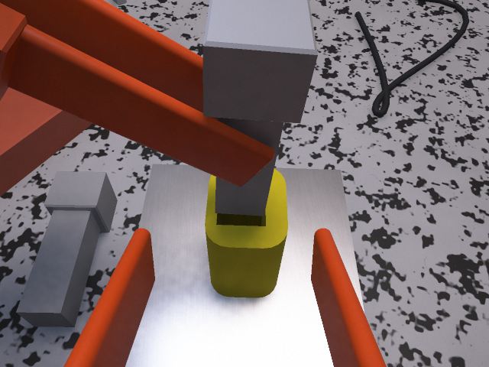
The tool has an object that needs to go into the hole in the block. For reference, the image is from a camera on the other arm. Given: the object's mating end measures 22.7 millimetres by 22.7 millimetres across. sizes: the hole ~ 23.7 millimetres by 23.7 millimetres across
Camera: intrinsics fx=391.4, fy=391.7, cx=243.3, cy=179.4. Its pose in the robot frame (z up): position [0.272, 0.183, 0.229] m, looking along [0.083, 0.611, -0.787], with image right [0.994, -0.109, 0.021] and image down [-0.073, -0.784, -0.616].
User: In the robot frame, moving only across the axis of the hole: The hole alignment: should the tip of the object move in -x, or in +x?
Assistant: +x
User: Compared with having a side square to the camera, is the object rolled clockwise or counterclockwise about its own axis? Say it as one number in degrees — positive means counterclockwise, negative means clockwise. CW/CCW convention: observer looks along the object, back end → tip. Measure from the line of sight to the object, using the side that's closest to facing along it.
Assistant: 4
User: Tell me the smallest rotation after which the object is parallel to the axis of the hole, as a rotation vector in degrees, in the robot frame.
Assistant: [0, -3, 0]
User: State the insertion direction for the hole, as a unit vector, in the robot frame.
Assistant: [0.00, 0.00, -1.00]
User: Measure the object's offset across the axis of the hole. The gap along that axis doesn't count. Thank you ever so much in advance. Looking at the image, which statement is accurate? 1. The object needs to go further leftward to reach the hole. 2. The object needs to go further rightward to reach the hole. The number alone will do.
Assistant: 2
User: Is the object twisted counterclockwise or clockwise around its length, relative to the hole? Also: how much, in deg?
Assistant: 0°
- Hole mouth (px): (241,205)
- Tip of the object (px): (240,194)
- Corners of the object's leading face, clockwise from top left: (218,174), (263,177), (264,216), (214,213)
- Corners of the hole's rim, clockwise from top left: (219,185), (265,186), (265,226), (216,224)
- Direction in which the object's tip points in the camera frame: [-0.07, 0.62, 0.78]
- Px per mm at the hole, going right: 2.0
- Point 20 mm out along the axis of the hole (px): (242,180)
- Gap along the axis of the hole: 9 mm
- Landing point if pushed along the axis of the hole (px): (240,204)
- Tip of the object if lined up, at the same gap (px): (242,194)
